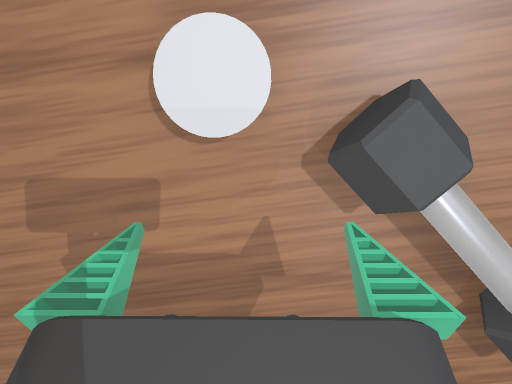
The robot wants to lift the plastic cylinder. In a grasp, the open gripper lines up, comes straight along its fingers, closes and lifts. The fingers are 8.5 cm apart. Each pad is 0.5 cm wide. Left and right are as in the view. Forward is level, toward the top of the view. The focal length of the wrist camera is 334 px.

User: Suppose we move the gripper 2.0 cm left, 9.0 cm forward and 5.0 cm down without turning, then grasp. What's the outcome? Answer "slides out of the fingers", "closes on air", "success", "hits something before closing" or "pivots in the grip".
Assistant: closes on air

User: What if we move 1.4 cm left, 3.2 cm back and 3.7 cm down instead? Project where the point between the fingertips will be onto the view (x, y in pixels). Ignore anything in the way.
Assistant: (223, 256)

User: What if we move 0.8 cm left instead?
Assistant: (223, 226)

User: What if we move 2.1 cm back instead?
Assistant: (243, 271)

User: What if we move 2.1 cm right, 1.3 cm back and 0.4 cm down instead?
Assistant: (290, 252)

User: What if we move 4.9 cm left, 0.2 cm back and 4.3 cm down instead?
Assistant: (160, 202)

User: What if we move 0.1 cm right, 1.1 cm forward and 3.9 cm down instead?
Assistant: (248, 180)

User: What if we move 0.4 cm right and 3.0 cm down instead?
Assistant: (255, 206)

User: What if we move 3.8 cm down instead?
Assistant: (247, 201)
